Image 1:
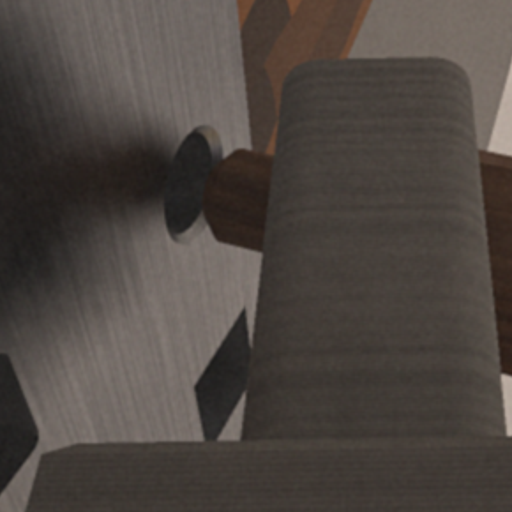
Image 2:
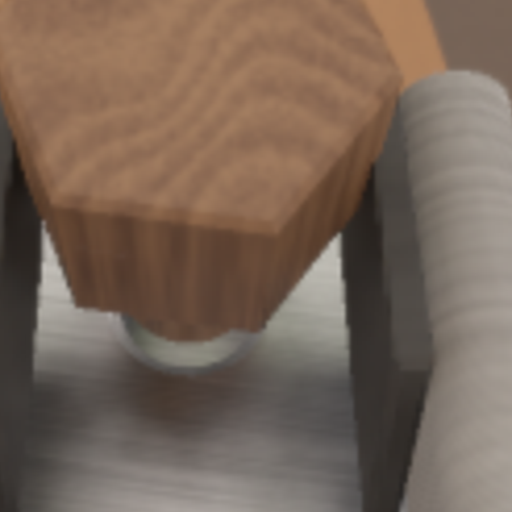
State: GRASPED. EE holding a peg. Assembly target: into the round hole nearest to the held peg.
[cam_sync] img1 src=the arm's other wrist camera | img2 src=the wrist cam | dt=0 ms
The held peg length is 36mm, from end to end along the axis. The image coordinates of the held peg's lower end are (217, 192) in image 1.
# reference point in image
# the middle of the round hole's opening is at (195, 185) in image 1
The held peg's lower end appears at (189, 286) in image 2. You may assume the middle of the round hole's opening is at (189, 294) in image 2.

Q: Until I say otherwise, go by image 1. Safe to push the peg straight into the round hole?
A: Yes. It's lined up and straight, so guide it straight in.
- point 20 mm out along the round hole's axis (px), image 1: (384, 229)
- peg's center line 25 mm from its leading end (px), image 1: (460, 249)
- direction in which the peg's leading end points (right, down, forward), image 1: [-0.95, -0.22, 0.22]
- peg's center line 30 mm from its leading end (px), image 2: (190, 98)
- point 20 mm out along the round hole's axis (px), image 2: (188, 187)
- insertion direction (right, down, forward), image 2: [-0.01, 0.39, 0.92]
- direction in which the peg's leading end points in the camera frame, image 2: [-0.02, 0.39, 0.92]
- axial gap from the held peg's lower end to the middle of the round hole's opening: 2 mm
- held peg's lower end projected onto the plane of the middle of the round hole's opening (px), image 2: (189, 297)
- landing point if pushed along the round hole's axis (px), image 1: (194, 186)
